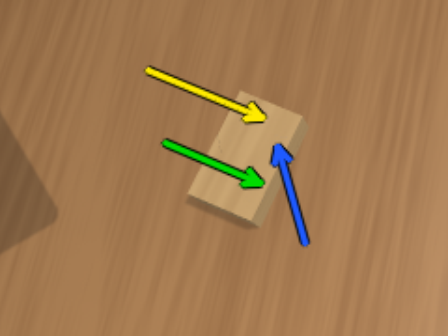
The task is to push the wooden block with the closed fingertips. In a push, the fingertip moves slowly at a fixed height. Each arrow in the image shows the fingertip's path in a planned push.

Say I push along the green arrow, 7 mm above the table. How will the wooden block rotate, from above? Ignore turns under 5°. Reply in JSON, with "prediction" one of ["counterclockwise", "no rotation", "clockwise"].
{"prediction": "counterclockwise"}
